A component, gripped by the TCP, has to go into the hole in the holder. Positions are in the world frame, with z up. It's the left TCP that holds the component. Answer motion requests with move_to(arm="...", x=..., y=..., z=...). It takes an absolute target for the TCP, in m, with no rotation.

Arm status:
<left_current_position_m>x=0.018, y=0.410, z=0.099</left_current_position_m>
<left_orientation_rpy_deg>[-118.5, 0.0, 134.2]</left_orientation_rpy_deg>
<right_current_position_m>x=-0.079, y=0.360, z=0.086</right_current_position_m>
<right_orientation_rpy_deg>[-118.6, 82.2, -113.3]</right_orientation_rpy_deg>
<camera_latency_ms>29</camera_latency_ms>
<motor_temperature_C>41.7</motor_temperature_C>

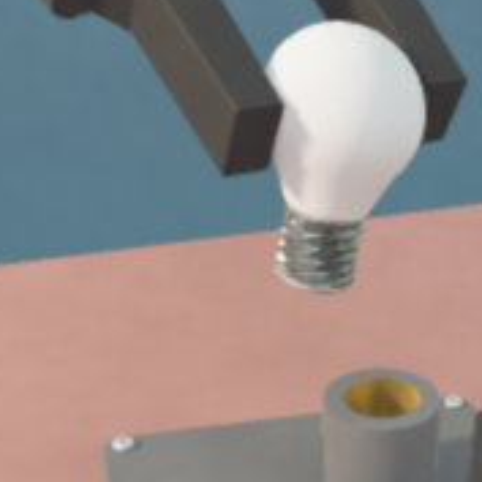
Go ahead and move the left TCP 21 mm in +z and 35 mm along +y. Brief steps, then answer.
Now at x=0.018, y=0.410, z=0.099
Move by x=0.000, y=0.035, z=0.021
x: 0.018 + 0.000 = 0.018
y: 0.410 + 0.035 = 0.445
z: 0.099 + 0.021 = 0.120
=> move_to(arm="left", x=0.018, y=0.445, z=0.120)
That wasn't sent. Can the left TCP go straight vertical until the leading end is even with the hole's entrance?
move_to(arm="left", x=0.018, y=0.410, z=0.065)
